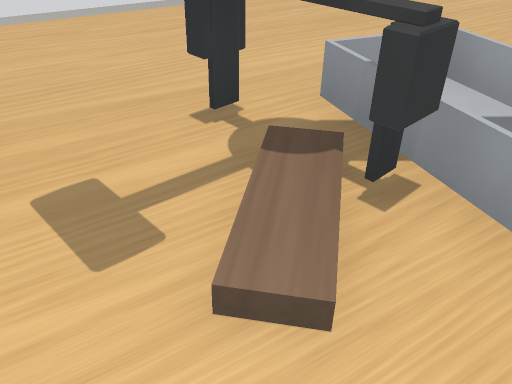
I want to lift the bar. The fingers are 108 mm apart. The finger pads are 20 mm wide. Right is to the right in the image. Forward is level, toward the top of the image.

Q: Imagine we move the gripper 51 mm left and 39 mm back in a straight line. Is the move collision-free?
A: No.
